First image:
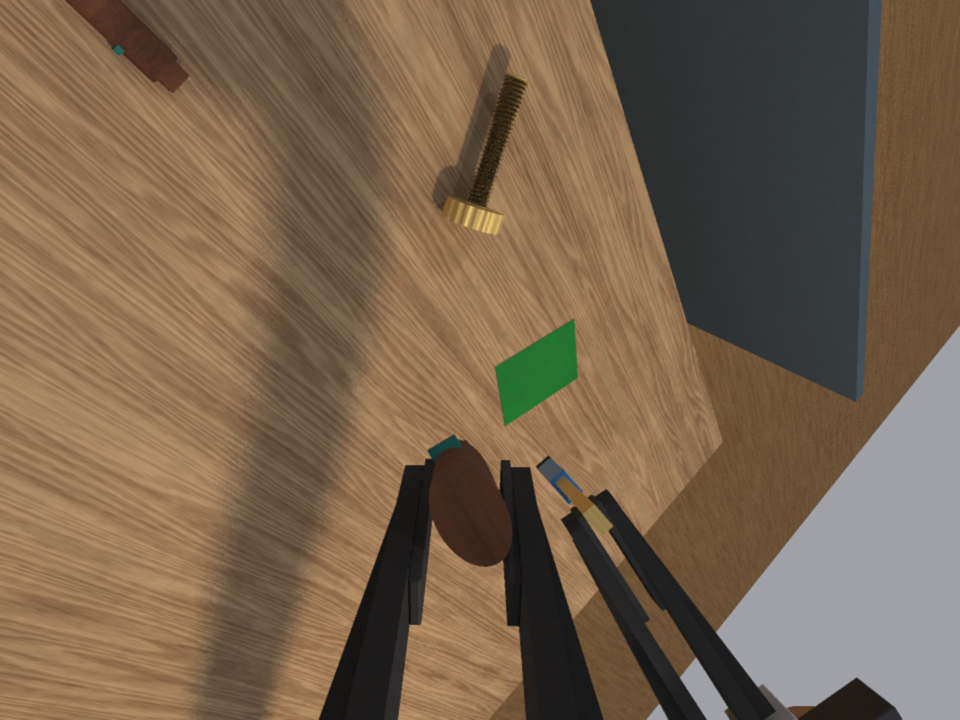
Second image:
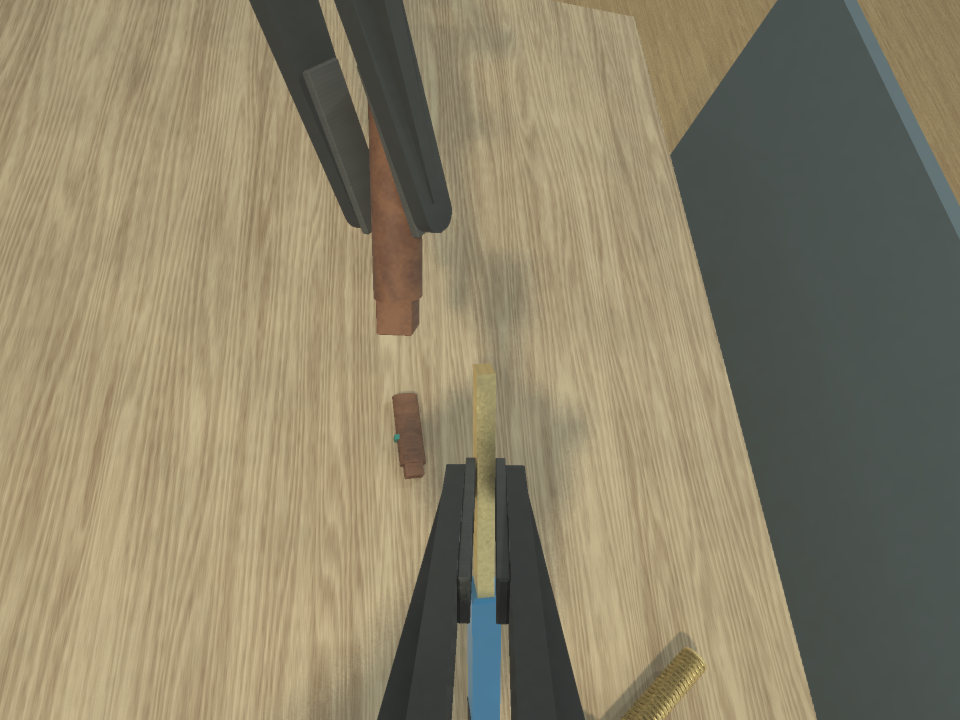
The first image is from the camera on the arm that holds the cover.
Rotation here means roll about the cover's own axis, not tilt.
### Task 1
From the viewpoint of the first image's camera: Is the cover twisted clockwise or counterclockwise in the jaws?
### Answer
counterclockwise
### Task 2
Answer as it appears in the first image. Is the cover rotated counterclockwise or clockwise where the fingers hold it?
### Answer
counterclockwise
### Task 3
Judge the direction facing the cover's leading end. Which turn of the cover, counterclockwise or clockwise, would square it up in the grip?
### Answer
counterclockwise
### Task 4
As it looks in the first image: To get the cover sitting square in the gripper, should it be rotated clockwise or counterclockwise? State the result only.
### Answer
clockwise
